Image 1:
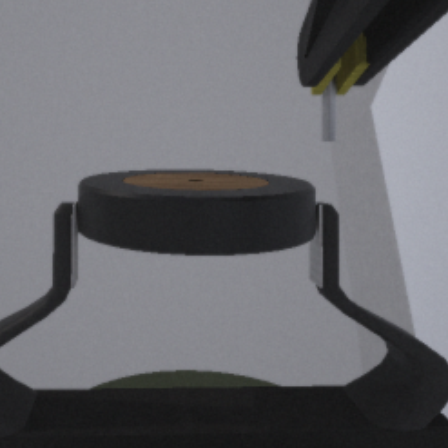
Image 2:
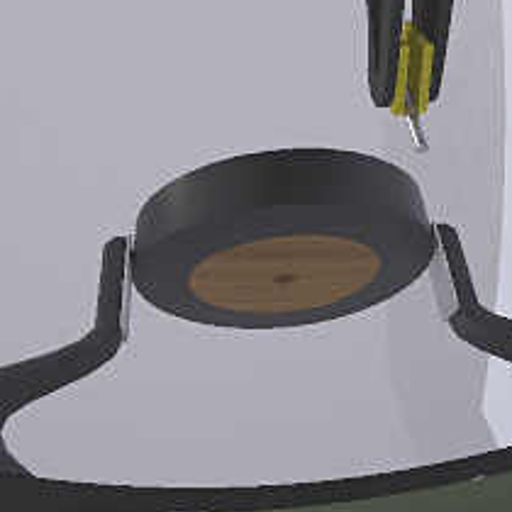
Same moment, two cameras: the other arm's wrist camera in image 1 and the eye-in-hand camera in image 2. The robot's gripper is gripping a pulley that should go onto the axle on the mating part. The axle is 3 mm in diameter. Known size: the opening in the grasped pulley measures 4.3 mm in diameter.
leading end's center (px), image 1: [195, 180]

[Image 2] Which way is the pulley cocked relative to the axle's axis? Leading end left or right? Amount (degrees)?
right, 1 degree
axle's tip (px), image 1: [329, 141]
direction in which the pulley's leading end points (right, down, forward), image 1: [0.01, -1.00, -0.01]
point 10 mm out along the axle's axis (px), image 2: [436, 190]
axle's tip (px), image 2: [423, 149]

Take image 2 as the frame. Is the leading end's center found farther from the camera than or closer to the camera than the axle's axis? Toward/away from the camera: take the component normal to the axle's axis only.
farther
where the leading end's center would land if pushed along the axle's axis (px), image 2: [276, 189]
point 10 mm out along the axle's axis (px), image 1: [329, 187]
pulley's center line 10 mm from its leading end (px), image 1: [195, 222]
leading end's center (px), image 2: [280, 228]
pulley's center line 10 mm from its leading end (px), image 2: [284, 275]
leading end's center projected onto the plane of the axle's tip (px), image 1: [195, 140]

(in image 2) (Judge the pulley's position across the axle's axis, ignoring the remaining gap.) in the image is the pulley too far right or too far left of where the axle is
too far left

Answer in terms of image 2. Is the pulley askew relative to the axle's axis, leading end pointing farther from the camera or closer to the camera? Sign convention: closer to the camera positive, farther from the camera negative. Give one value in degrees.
2

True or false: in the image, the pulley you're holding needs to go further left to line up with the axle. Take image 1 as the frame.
False
